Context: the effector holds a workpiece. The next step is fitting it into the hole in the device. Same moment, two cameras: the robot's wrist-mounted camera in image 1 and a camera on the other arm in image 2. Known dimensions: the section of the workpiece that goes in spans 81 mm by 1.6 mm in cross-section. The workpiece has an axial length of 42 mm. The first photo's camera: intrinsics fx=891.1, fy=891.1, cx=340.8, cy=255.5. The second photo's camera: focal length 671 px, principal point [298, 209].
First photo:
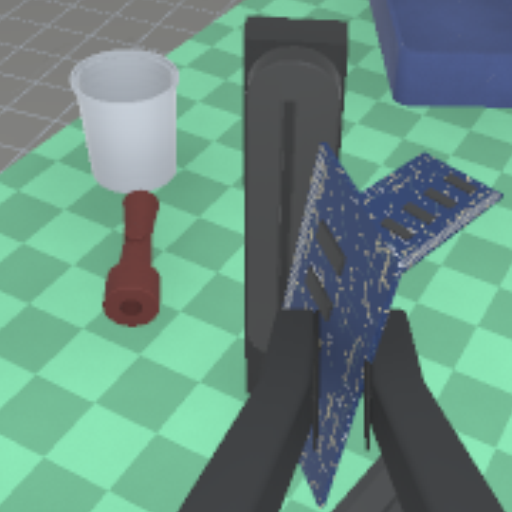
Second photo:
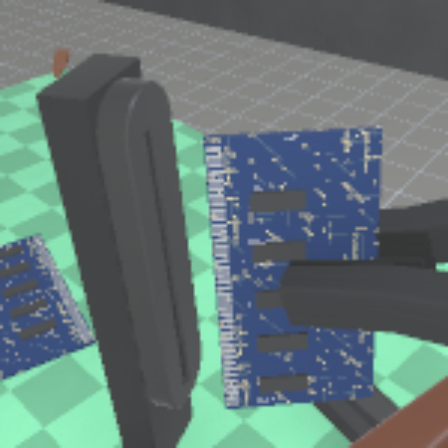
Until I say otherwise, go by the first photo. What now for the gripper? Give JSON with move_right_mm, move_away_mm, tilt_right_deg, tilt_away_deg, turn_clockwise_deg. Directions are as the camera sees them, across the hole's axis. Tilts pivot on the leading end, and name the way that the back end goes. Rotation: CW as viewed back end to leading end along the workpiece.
{"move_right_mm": -2.5, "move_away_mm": -3.2, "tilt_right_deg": -22, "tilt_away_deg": 0, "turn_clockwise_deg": -9}

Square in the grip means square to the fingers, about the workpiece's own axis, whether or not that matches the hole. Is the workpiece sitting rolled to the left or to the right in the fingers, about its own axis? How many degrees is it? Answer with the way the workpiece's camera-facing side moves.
12.9° right
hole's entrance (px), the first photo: [284, 237]
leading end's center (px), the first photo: [292, 276]
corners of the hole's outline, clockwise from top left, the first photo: [283, 106], [293, 107], [285, 342], [277, 342]
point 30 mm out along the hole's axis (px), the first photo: [279, 320]
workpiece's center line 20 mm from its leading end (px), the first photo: [320, 331]
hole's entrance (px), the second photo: [170, 274]
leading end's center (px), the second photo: [215, 285]
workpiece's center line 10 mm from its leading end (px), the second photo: [254, 282]
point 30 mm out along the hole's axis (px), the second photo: [282, 294]
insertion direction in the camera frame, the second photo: [-0.96, -0.14, 0.23]
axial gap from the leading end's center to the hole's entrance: 11 mm
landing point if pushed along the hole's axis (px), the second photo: [176, 278]
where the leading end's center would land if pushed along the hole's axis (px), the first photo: [293, 247]
